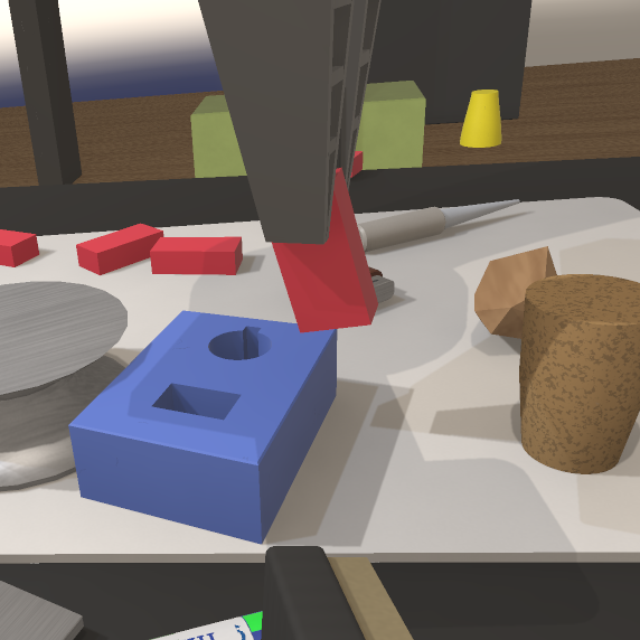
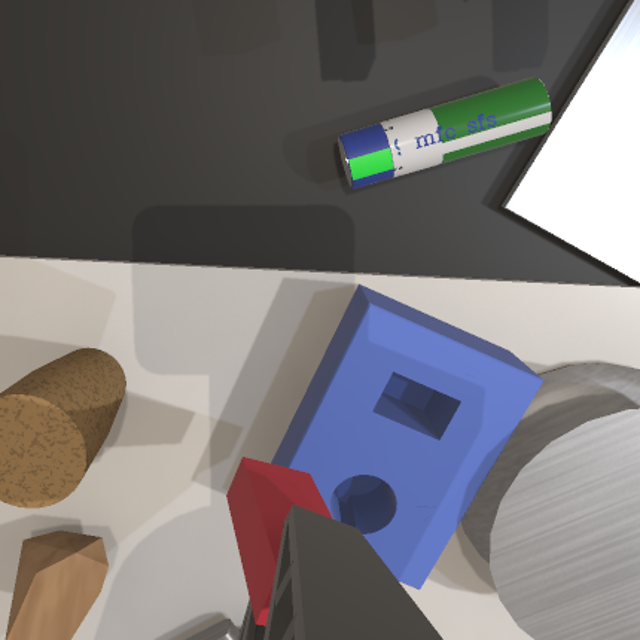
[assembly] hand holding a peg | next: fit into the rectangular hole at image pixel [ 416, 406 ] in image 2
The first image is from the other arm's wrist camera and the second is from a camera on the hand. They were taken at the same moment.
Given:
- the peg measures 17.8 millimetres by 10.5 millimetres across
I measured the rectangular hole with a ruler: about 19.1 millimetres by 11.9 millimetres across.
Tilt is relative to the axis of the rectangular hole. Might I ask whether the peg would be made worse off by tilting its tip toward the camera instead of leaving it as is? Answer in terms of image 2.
Yes

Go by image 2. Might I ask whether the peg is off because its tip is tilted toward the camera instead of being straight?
Yes

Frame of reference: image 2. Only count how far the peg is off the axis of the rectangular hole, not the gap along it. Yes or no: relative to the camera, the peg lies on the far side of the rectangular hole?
Yes

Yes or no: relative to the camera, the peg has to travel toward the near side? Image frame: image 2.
Yes

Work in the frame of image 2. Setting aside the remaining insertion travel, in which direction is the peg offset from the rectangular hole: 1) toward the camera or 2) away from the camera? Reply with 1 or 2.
2

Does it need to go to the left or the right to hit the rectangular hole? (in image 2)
right

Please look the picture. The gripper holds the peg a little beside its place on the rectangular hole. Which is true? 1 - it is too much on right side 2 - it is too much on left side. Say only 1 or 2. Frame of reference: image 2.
2

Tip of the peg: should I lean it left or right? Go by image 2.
Right.

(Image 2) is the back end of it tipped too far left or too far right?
right

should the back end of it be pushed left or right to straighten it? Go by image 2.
left
